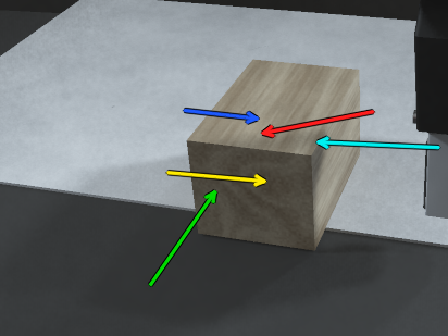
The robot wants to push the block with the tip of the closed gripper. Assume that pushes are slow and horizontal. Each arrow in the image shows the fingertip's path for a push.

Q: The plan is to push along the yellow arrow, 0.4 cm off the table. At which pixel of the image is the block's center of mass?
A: (281, 148)

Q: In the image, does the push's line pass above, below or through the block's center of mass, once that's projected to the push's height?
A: Through it

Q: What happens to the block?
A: It slides along with almost no turn.
